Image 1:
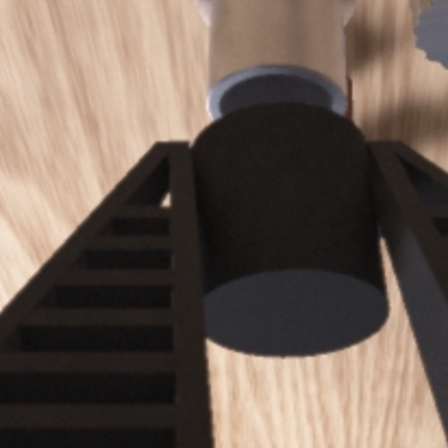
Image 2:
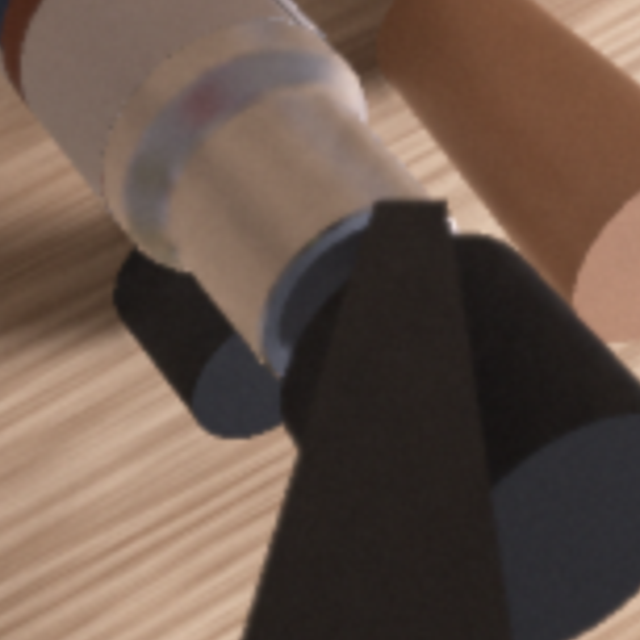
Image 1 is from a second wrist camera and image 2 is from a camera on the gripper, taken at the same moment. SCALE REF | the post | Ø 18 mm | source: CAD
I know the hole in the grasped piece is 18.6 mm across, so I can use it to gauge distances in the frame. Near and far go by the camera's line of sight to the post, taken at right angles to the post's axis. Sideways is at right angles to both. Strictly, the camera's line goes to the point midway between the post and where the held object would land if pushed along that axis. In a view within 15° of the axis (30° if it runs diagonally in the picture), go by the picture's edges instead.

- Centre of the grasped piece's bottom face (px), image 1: [277, 152]
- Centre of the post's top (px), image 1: [276, 107]
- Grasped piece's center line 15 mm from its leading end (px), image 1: [286, 260]
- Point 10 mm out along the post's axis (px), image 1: [276, 175]
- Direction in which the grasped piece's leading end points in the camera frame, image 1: [0.01, -0.75, 0.66]
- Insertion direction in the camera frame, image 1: [0.07, -0.77, 0.63]
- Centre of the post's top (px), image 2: [363, 297]
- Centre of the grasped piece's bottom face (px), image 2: [409, 351]
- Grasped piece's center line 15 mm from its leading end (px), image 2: [517, 477]
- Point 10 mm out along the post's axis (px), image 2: [434, 380]
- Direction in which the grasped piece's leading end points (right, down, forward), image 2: [-0.54, -0.57, 0.62]
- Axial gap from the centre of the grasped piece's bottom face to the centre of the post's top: 6.7 mm
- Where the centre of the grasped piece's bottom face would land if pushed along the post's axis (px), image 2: [362, 296]
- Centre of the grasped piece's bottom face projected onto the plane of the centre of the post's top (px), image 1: [277, 107]
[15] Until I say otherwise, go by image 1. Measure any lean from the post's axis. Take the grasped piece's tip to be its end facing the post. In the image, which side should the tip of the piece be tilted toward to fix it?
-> Right
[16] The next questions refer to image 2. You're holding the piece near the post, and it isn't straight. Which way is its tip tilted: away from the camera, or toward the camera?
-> away
